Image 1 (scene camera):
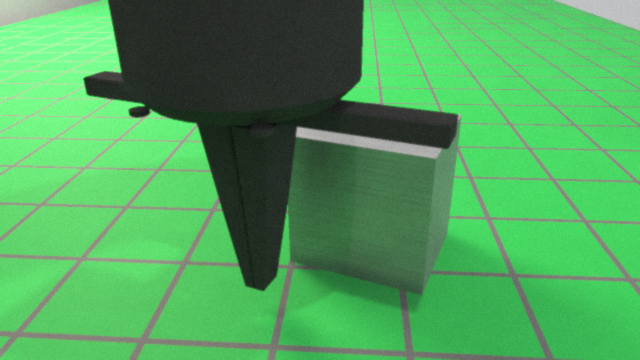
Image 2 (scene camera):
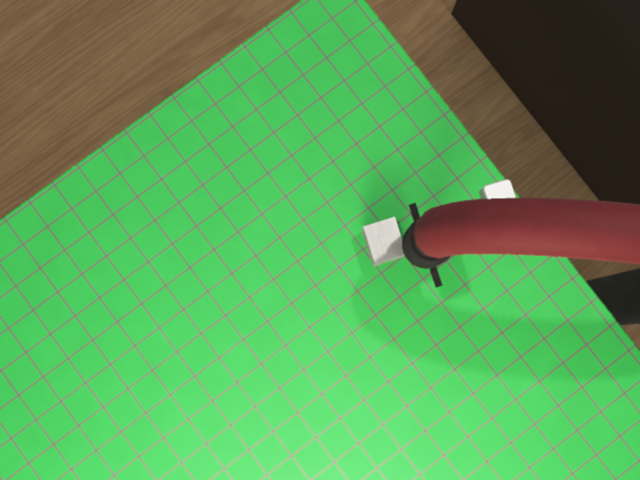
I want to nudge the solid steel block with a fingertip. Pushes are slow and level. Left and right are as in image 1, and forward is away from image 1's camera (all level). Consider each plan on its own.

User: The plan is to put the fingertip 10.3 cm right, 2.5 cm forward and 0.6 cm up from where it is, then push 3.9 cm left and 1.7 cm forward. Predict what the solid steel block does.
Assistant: It slides, and turns counterclockwise by about 15° (seen from above).

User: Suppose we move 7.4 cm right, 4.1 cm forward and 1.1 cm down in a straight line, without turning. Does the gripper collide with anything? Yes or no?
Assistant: Yes

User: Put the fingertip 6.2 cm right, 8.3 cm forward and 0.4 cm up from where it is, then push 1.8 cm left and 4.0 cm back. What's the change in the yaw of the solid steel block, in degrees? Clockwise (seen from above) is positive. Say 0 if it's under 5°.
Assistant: 0
